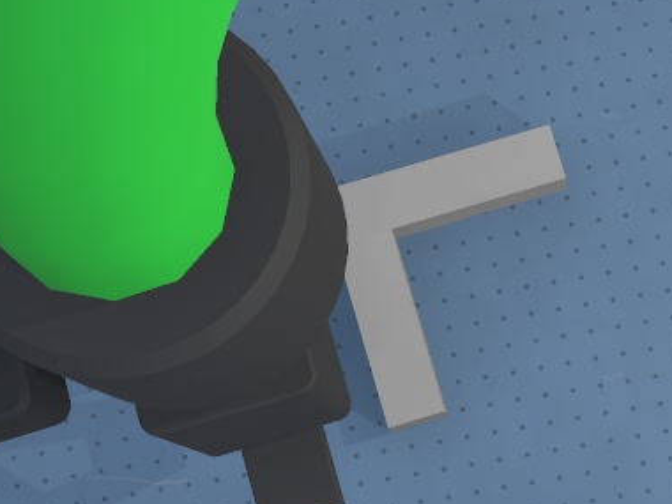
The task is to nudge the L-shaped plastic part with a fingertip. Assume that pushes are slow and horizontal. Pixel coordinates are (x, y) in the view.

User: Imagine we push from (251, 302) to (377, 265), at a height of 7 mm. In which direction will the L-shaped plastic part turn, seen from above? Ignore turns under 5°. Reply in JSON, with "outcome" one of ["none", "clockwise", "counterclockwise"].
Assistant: {"outcome": "none"}
